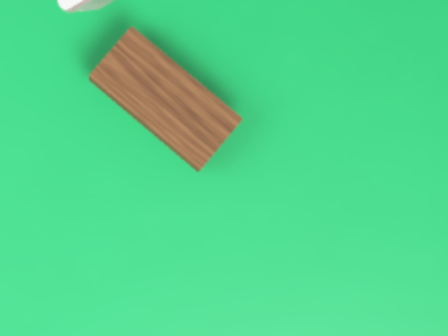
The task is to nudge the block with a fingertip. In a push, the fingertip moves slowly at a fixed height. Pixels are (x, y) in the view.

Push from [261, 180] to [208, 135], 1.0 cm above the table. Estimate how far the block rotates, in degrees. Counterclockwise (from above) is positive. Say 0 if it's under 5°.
0
